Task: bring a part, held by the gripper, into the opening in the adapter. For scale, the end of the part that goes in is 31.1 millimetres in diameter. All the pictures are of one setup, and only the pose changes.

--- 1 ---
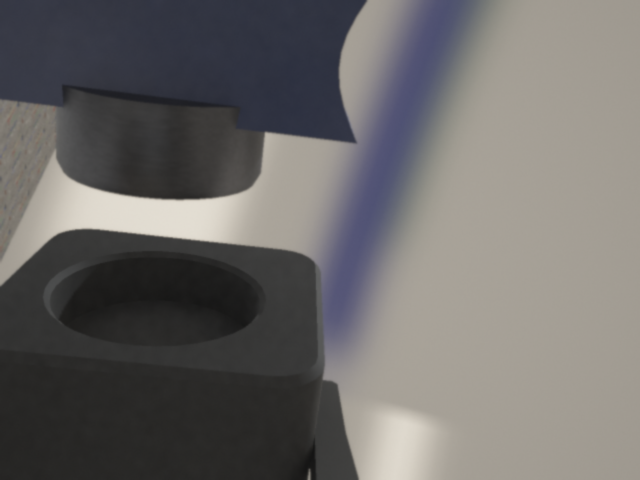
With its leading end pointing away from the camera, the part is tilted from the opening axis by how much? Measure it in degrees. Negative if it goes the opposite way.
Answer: 0.0
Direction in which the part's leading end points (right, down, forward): [-0.13, 0.93, 0.34]

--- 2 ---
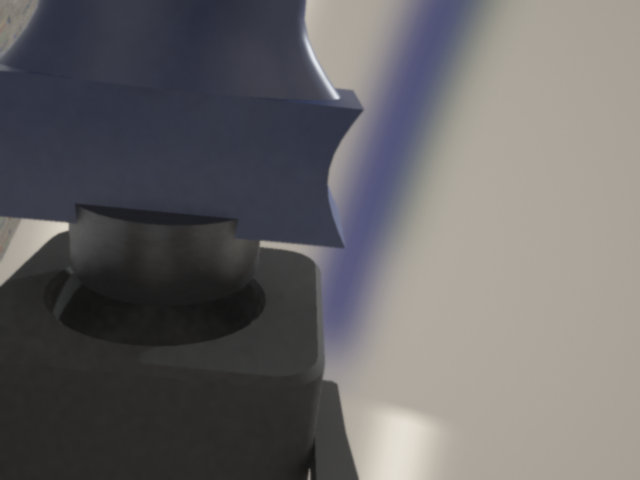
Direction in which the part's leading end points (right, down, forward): [-0.11, 0.93, 0.35]

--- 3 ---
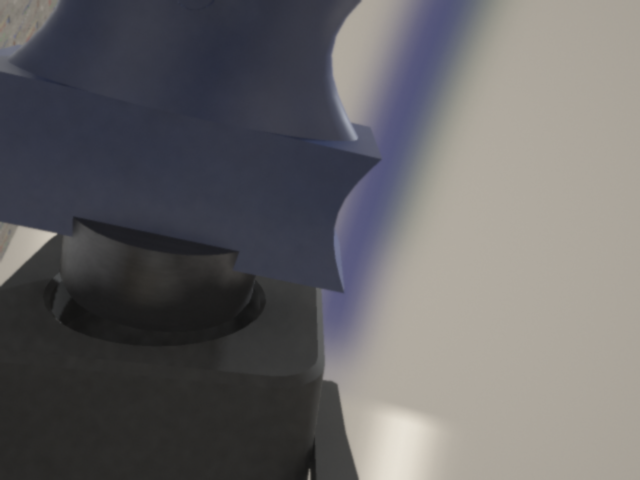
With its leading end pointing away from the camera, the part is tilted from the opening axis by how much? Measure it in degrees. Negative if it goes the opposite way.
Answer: 3.1
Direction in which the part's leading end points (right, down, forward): [-0.23, 0.90, 0.37]

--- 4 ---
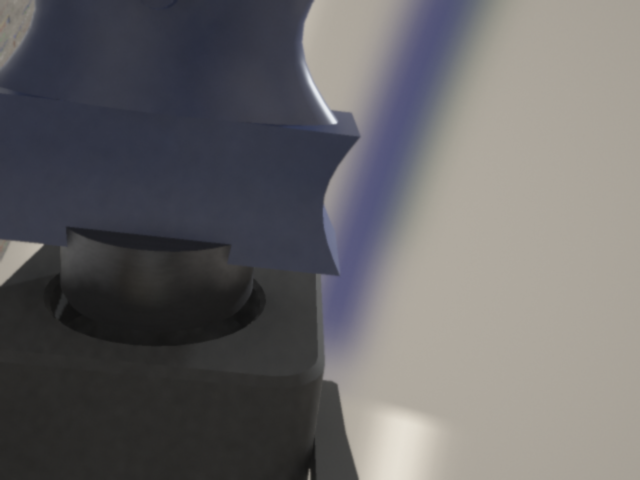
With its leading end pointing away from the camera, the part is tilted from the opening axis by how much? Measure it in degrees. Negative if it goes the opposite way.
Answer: 0.0
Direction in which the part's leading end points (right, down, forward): [-0.12, 0.93, 0.34]
